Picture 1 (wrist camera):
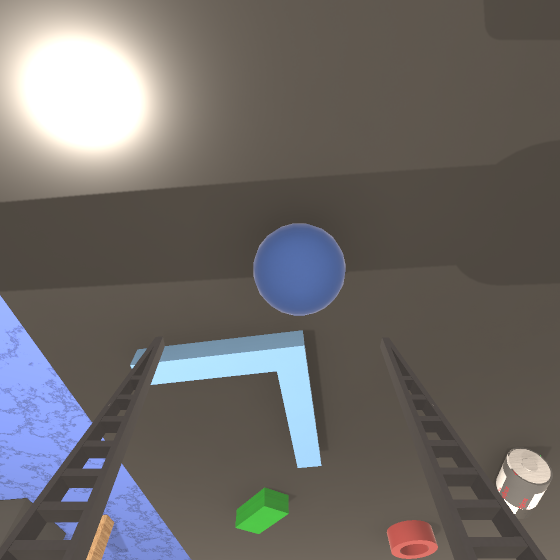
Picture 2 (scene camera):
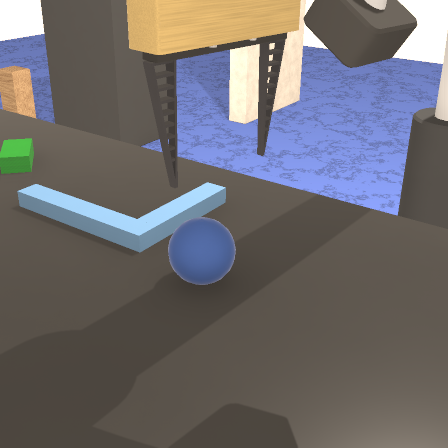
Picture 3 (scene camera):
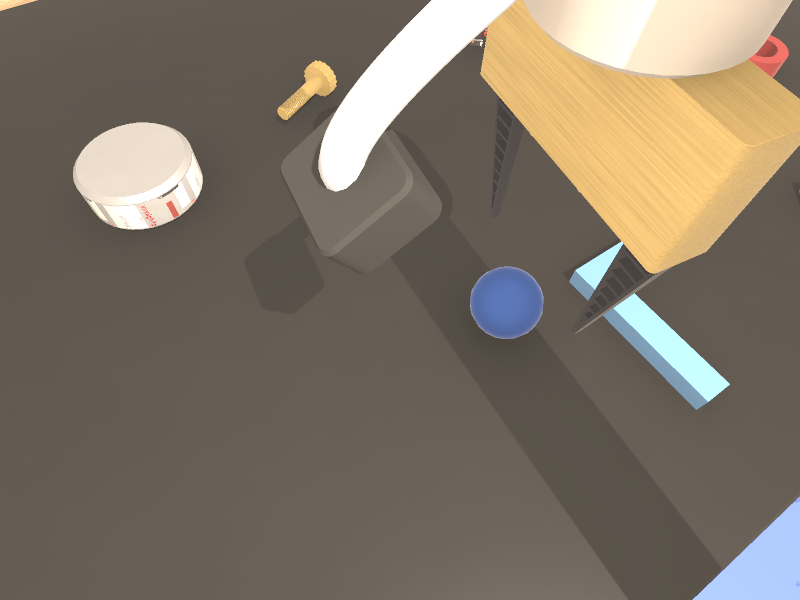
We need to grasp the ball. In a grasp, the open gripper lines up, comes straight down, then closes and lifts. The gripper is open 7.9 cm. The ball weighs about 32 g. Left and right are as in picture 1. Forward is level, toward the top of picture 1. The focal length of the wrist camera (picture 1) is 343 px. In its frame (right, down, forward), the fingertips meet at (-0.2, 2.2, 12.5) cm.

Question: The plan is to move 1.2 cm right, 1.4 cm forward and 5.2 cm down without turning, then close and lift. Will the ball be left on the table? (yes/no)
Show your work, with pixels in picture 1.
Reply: Open fingertips: (215, 242) and (383, 243)
Their height above the table: 3.0 cm
Way in: clear.
The fingers overlap it by 1.0 cm from their tips.
They meet a corner or a slope.
That's too steep for friction to hold.
Answer: yes

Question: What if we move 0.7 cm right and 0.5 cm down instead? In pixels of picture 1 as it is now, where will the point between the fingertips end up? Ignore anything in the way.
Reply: (290, 331)

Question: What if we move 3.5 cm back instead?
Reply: (274, 404)

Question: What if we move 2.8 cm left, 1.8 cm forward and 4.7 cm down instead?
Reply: (210, 238)

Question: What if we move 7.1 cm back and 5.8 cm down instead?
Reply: (274, 361)
